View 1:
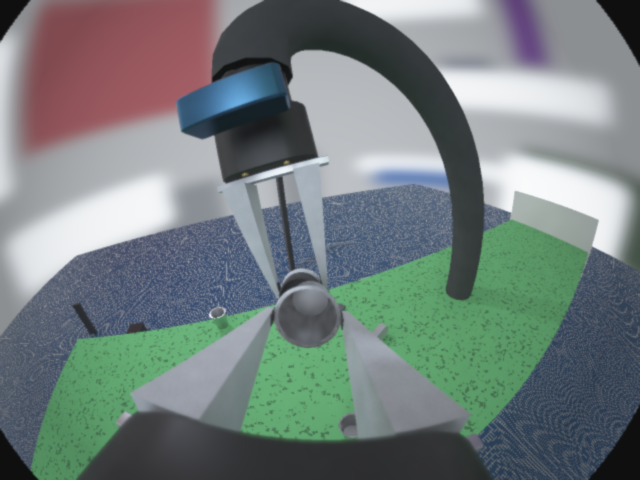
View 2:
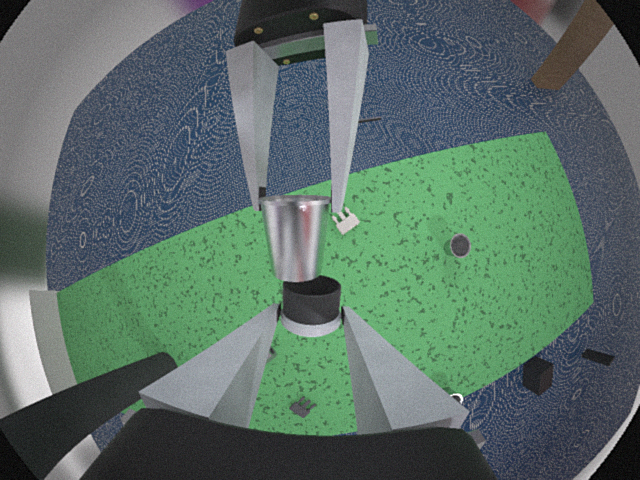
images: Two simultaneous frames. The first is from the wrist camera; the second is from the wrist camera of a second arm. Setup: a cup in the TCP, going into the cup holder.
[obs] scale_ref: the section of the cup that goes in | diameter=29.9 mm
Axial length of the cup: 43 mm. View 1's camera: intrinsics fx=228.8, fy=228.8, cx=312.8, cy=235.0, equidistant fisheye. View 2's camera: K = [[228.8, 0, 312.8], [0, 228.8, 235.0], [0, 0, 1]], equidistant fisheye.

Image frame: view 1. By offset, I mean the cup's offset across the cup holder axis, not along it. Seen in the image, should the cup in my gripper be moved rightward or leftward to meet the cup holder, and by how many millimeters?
Leftward, 8.6 mm
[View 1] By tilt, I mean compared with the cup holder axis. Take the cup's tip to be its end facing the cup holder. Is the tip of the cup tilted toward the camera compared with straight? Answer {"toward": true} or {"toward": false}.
{"toward": false}
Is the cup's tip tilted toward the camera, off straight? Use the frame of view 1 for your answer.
No.
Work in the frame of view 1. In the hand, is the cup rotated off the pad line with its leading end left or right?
Right
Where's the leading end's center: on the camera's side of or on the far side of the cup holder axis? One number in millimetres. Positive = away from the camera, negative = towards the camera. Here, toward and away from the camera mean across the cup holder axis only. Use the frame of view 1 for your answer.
-4.1
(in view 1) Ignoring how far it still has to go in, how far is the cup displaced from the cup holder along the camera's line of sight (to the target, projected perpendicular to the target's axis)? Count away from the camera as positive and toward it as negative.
-4.1 mm
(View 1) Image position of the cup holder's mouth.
(299, 297)
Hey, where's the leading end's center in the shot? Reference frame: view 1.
(310, 299)
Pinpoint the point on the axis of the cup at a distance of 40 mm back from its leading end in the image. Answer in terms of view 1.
(307, 316)
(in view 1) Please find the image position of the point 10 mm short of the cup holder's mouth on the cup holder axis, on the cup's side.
(298, 302)
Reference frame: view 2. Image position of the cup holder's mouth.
(312, 284)
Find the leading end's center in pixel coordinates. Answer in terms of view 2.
(296, 270)
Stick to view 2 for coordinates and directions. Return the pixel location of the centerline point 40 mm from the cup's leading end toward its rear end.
(295, 203)
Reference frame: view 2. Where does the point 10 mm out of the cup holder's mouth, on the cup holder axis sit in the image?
(312, 268)
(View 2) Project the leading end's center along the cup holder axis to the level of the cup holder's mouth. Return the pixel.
(296, 283)
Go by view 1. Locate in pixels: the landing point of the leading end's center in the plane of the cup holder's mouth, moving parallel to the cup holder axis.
(310, 295)
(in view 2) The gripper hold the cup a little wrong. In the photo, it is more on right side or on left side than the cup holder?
Left side
